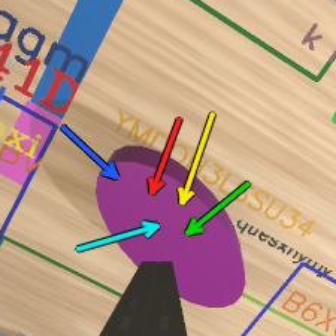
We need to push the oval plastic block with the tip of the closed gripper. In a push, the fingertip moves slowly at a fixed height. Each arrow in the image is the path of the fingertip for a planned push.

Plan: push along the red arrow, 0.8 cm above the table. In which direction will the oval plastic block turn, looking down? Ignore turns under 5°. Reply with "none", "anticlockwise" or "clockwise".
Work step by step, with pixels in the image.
The push goes from (179, 119) to (152, 192).
In the image, it goes mostly down.
The center of mass is at (174, 227). Projected to the push's height, it's at (175, 221).
The push's line passes left of the center of mass.
Pushing down, left of the center of mass, turns it counterclockwise.
Answer: anticlockwise
